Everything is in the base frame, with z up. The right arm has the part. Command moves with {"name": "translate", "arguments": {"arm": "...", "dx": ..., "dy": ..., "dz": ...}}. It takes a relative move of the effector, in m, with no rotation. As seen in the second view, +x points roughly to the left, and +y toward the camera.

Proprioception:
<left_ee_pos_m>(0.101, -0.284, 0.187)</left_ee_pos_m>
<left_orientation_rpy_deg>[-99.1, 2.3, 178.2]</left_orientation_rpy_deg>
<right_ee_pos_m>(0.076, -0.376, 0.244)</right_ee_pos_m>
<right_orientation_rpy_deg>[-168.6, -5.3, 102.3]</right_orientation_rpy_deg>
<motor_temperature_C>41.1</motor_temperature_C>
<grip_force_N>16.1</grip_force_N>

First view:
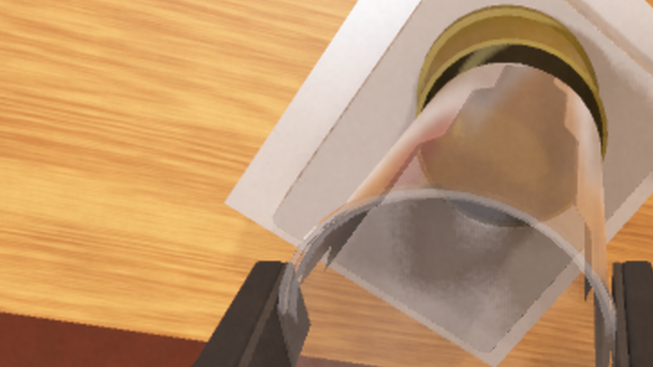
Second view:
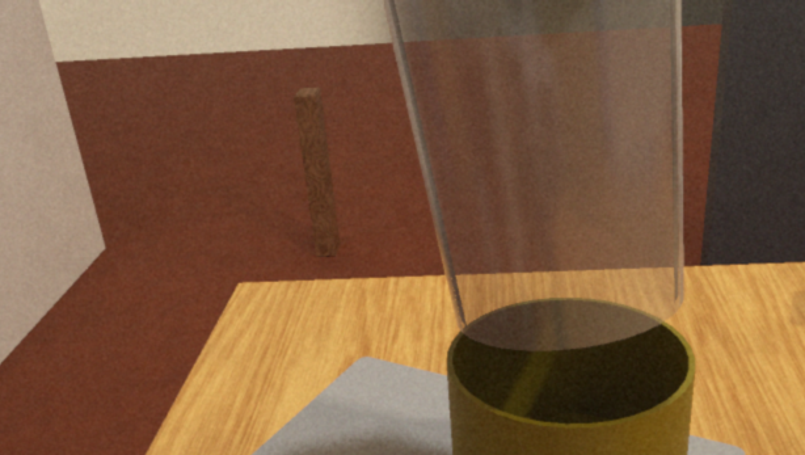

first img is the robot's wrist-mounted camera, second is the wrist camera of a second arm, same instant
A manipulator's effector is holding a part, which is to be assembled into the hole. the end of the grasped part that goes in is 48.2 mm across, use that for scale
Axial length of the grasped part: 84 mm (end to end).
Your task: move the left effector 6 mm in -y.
{"name": "translate", "arguments": {"arm": "left", "dx": 0.000, "dy": -0.006, "dz": 0.000}}
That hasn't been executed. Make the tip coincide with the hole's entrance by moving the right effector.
{"name": "translate", "arguments": {"arm": "right", "dx": 0.000, "dy": 0.001, "dz": -0.013}}
